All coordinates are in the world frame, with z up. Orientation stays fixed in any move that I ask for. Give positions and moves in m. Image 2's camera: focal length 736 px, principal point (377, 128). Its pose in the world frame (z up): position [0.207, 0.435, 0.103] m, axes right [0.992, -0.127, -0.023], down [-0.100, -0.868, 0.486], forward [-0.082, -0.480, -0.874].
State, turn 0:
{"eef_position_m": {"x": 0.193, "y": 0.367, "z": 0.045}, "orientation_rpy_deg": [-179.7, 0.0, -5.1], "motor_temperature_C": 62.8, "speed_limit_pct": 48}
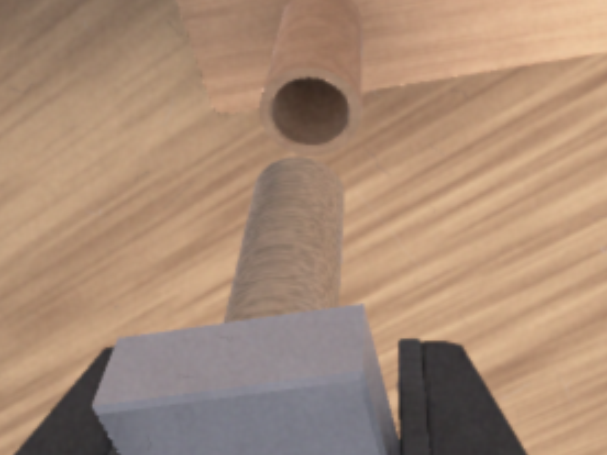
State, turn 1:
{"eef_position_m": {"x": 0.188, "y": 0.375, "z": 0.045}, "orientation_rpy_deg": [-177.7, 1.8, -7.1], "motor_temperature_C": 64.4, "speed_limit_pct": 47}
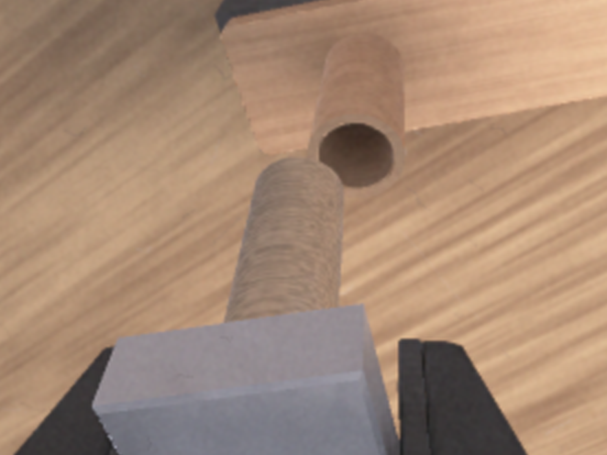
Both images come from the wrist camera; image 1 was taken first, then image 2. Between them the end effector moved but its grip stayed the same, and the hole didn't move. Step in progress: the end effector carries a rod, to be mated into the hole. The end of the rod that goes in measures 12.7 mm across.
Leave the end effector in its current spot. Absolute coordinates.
{"x": 0.188, "y": 0.375, "z": 0.045}
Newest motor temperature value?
64.4 C
